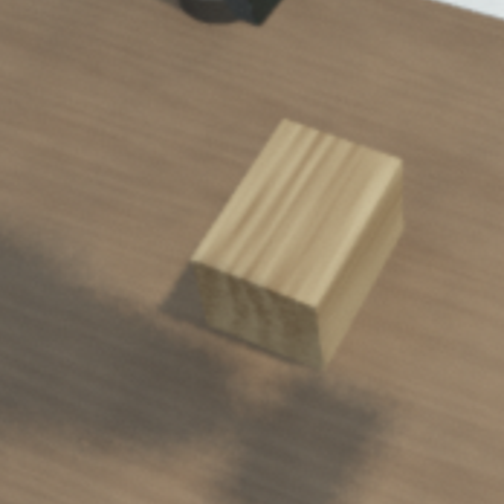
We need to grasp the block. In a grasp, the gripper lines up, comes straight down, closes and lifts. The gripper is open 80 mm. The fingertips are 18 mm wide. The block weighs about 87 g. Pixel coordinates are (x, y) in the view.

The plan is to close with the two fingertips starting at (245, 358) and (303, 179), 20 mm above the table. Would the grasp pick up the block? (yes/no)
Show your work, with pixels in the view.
Way in: a finger hits the block at (280, 138).
Answer: no
